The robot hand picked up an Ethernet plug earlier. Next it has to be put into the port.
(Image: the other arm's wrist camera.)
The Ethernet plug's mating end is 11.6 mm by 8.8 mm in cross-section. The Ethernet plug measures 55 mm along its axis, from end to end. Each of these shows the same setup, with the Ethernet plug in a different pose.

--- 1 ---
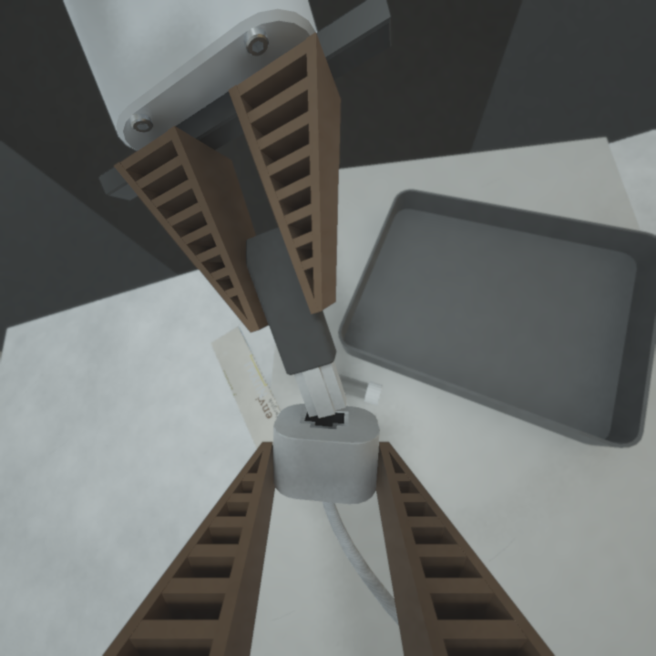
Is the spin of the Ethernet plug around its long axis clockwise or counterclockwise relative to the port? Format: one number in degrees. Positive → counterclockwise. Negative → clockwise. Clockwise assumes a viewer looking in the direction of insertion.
-1.3

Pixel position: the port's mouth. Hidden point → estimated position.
[325, 417]

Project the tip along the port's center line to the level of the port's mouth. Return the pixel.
[328, 414]

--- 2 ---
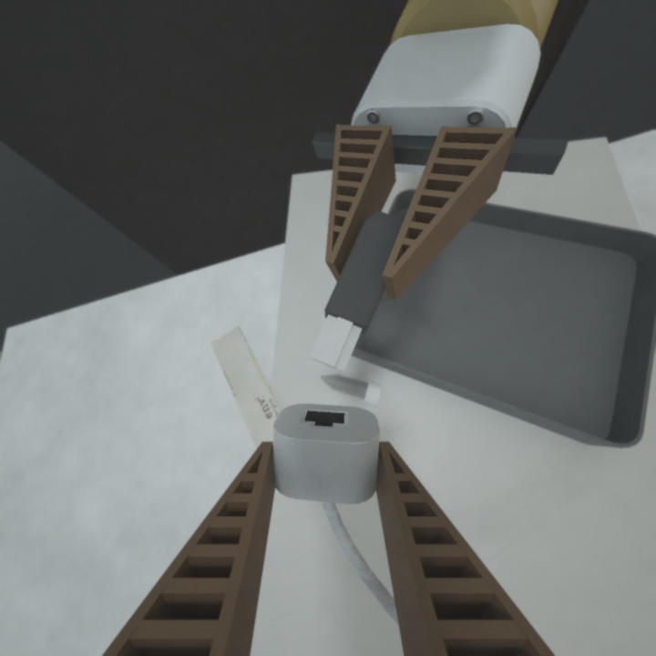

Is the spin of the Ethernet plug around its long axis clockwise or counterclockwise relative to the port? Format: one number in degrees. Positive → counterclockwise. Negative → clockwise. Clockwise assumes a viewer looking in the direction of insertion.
-0.7

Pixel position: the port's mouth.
[325, 417]

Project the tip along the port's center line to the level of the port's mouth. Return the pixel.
[325, 407]

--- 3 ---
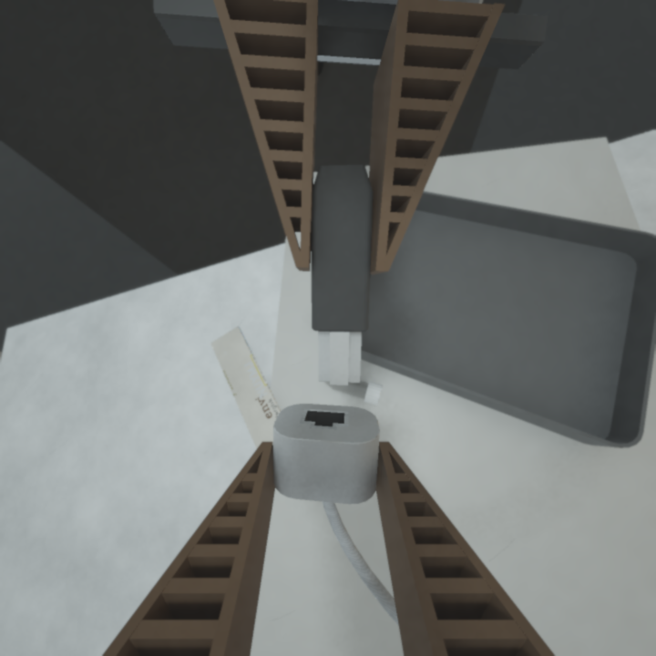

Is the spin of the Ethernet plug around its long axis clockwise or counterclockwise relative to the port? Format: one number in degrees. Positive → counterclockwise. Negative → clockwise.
1.4

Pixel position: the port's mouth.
[325, 417]

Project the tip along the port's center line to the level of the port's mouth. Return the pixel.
[337, 421]

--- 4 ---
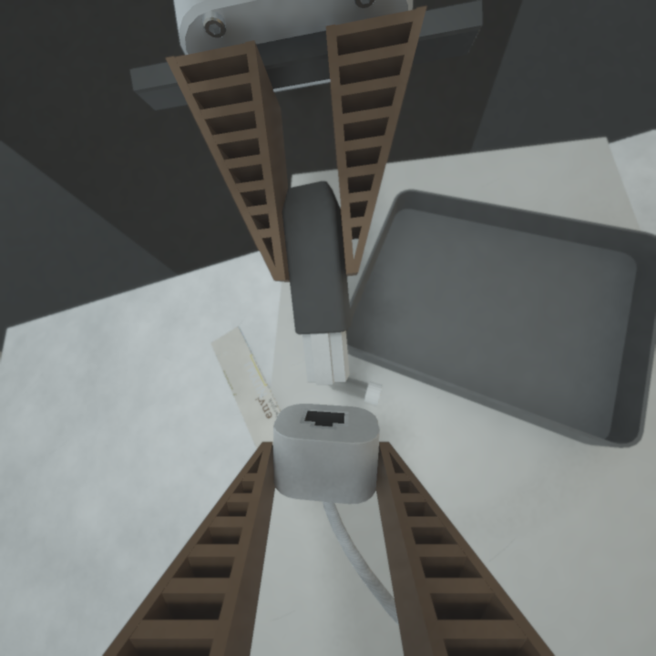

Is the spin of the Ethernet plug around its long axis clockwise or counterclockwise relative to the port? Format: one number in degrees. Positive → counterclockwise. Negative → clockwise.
-9.9

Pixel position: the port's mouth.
[325, 417]

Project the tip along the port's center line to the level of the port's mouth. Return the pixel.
[327, 415]

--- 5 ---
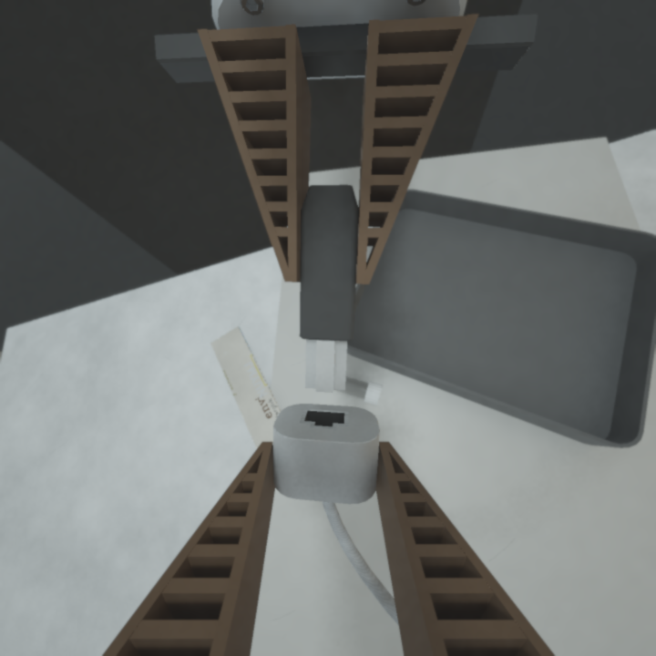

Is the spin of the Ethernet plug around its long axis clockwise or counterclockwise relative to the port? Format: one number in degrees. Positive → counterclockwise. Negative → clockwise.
0.0

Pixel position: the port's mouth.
[325, 417]

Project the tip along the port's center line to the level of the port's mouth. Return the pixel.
[325, 417]

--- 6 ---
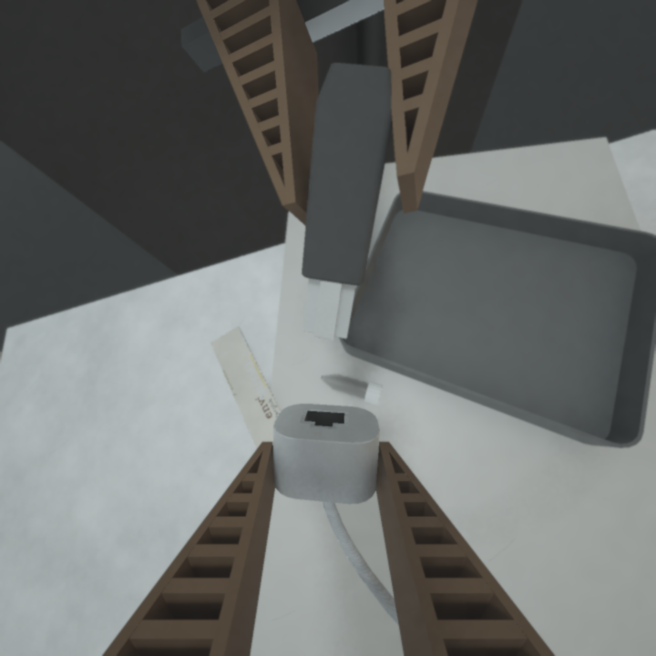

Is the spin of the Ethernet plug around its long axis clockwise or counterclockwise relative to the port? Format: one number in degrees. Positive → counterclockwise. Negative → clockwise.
-2.1

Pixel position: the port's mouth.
[325, 417]

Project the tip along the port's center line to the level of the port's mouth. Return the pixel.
[323, 424]
